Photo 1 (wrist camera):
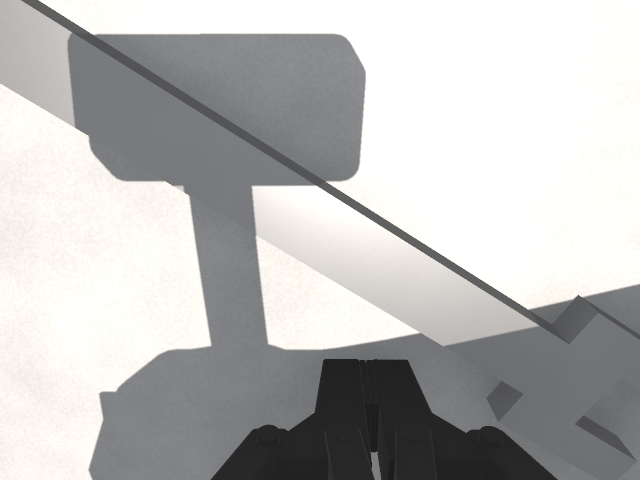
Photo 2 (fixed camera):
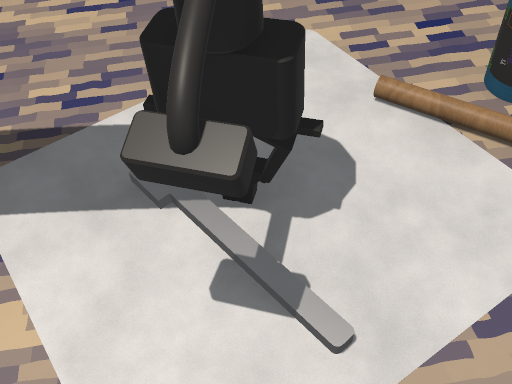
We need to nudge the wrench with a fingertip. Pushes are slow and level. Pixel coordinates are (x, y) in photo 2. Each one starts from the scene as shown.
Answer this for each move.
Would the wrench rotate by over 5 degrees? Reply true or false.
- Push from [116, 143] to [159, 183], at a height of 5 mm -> false
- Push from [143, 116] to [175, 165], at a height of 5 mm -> false
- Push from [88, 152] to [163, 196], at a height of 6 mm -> false
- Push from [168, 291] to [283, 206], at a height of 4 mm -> true
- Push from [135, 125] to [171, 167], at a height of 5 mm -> false
